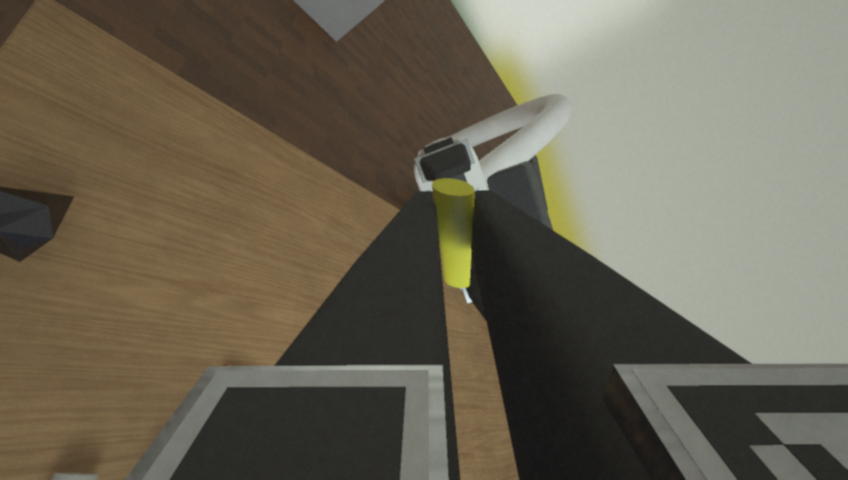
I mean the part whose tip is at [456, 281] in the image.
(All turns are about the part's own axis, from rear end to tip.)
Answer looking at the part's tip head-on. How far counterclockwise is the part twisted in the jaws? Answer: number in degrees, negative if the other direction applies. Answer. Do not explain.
15.3
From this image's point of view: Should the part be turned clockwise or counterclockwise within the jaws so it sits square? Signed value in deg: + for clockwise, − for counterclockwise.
-15.3
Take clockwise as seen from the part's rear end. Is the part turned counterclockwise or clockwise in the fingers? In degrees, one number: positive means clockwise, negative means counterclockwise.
15.3
